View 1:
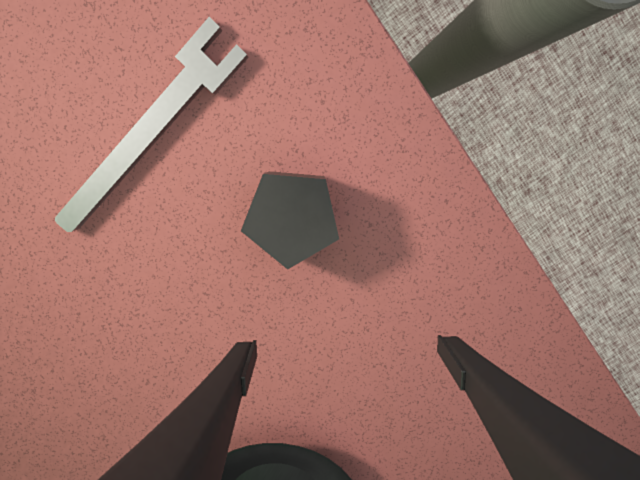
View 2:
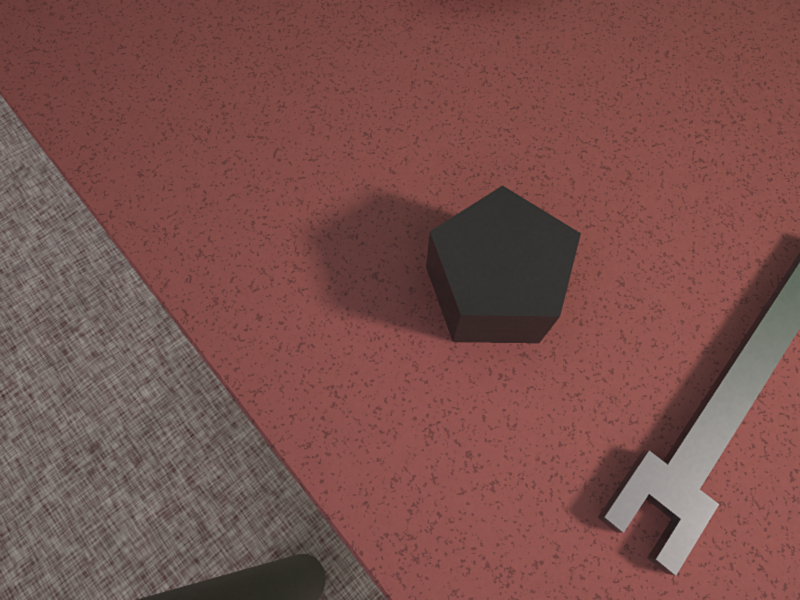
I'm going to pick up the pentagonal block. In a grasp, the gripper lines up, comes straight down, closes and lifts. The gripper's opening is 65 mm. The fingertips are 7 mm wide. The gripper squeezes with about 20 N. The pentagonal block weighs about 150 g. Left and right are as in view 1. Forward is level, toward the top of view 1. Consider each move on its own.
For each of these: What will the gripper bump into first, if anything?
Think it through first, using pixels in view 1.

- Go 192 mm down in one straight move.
Path of the gripper's tip: (347, 345) to (329, 237)
Height above the table: 219 mm to 27 mm
After 176 mm, a finger hits the pentagonal block at (287, 246).
Answer: The pentagonal block

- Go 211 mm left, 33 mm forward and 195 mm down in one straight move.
Path of the gripper's tip: (347, 345) to (66, 197)
Height above the table: 219 mm to 24 mm
Nothing is in the way.
Answer: Nothing
